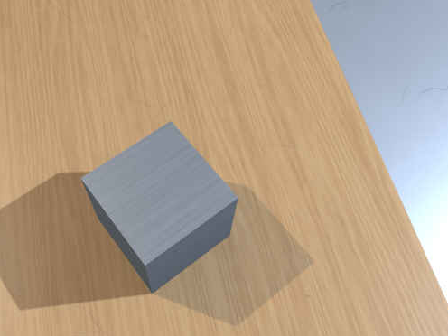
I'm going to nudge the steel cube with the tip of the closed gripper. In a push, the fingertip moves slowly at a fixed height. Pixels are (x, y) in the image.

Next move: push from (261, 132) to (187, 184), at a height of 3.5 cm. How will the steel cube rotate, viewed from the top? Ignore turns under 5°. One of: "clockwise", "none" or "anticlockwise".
none

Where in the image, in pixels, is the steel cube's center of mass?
(161, 209)

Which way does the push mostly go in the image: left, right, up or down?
left
